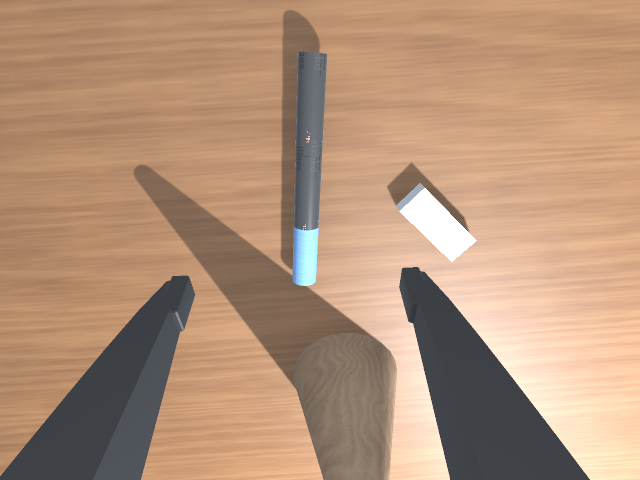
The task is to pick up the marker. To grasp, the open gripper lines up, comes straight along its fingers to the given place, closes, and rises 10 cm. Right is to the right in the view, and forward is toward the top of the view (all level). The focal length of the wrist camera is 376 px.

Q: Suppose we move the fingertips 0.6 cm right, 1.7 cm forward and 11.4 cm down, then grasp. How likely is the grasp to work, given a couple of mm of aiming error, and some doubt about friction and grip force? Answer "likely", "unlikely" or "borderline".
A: likely
